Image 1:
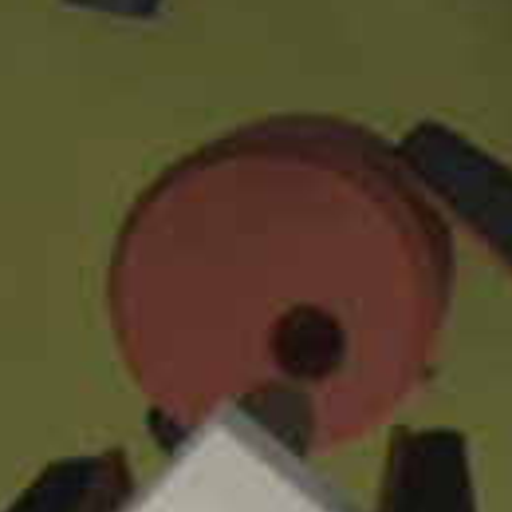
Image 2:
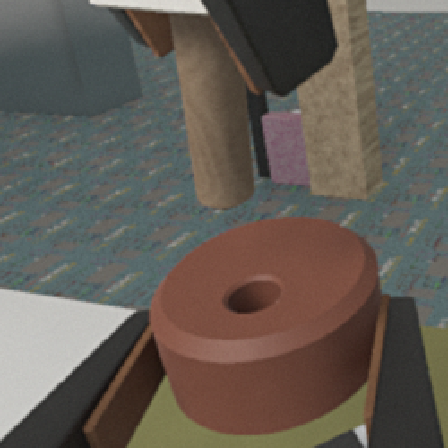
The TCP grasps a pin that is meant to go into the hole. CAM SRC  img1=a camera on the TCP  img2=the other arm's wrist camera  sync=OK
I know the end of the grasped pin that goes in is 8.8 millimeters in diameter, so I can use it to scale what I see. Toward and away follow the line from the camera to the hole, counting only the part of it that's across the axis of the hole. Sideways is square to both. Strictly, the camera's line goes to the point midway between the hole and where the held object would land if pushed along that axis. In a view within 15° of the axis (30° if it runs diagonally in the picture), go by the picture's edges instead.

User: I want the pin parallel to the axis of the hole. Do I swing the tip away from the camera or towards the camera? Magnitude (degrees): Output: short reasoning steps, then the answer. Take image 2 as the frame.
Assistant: If it were straight, the pin would be seen about 62° from end-on
It's seen about 54° from end-on
Its rear end leans 62 - 54 = 8° towards the camera, so its tip points away from the camera
So: Towards, 8°

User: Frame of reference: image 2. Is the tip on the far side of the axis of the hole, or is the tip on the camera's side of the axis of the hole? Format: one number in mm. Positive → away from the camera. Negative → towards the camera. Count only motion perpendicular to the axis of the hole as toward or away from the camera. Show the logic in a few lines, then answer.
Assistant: Image 2: tip at [226, 196], hole at [253, 293]
Image 1: tip at [274, 415], hole at [305, 341]
Let g be the gap along the axis, d the offset away from image 2's camera, and s the offset to the right in image 2
s ≈ -0.7 mm
In image 2 it looks 16.1 mm out along the axis: 0.81 g + 0.59 d = 16.1
In image 1 it looks 2.2 mm across the axis (right is positive): -0.95 d - 0.3 s = 2.2
Solving: g = 21.4 mm, d = -2.1 mm
So: -2.1
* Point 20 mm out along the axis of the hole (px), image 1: [262, 398]
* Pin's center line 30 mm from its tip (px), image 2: [205, 22]
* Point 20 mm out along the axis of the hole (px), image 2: [231, 197]
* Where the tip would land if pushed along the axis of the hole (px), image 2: [251, 301]
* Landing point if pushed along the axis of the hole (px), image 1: [319, 352]

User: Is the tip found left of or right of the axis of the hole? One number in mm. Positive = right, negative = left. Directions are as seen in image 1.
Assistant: +1.7

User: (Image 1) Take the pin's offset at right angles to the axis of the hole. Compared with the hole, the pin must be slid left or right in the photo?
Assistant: Left
